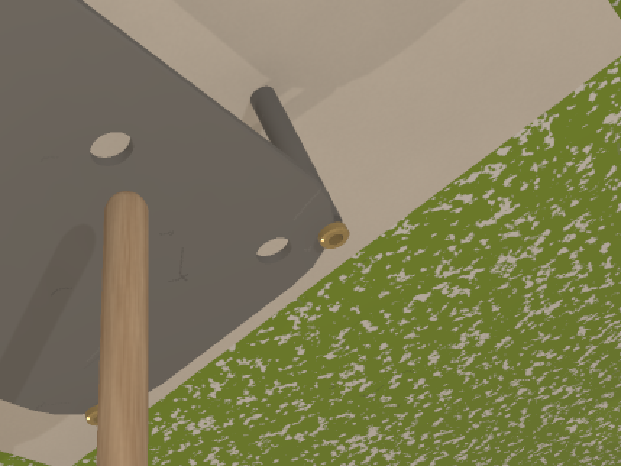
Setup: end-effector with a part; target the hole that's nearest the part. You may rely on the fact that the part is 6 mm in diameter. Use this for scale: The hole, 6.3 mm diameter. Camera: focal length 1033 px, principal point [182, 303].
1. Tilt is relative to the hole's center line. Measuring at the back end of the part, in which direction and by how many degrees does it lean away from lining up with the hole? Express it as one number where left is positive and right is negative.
+16°
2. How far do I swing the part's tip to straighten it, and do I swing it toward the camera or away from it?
3°, away from the camera
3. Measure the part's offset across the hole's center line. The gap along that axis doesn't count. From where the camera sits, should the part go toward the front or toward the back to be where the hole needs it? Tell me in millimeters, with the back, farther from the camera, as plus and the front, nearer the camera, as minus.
-1.2 mm
